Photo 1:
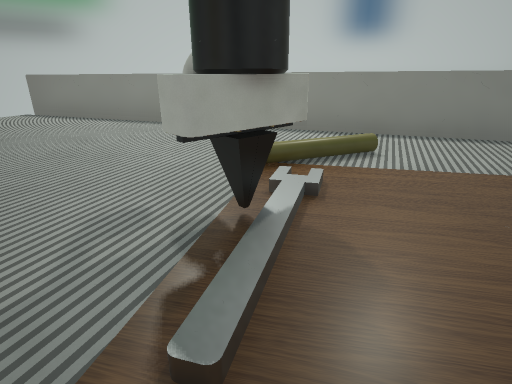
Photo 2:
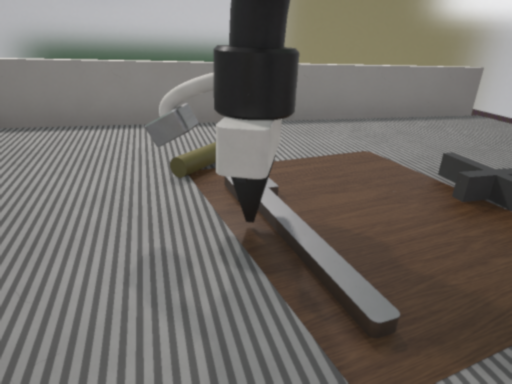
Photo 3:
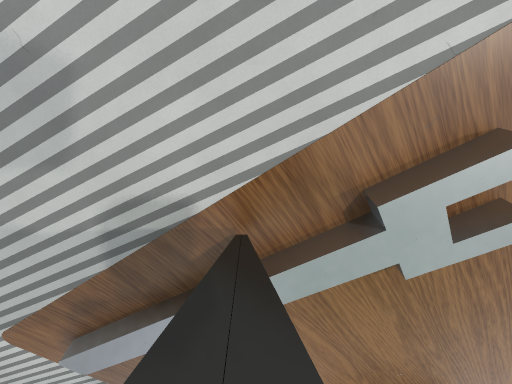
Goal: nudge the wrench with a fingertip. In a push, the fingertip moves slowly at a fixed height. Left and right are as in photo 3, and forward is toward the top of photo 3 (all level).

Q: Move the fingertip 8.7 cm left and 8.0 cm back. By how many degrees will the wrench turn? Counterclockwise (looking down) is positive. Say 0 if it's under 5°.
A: 0
